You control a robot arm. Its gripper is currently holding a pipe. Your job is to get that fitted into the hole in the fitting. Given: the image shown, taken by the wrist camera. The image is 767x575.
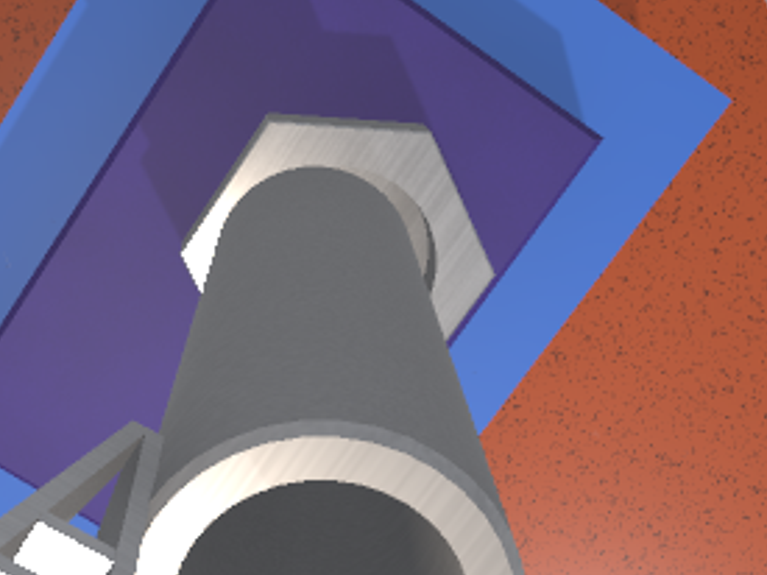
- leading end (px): (313, 265)
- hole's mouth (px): (338, 265)
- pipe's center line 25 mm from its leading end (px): (314, 300)
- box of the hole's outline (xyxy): [240, 166, 436, 359]
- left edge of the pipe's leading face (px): (214, 265)
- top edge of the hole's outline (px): (339, 166)
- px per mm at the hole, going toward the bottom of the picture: 5.4
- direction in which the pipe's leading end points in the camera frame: [0.01, -0.30, 0.95]
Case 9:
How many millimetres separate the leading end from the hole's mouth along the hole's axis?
Hard to tell from nearly end-on: about 0 to 9 mm. A look from the side would help.
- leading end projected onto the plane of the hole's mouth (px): (312, 260)
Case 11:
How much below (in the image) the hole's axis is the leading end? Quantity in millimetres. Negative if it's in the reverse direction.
-0.9
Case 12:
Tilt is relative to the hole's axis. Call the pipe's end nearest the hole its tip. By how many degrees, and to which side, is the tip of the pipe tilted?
2° to the right
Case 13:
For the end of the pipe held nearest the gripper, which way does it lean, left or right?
left
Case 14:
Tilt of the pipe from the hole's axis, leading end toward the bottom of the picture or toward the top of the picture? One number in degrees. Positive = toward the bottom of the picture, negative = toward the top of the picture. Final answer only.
-1
